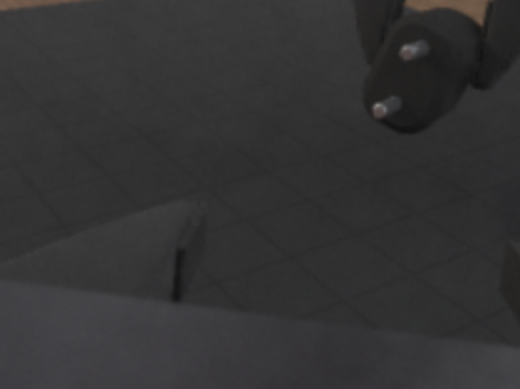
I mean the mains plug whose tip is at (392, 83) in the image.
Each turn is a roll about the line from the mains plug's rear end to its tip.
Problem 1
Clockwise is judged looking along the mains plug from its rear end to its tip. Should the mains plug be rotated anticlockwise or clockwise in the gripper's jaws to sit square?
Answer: clockwise
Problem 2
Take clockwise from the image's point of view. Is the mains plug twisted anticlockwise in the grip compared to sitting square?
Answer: no
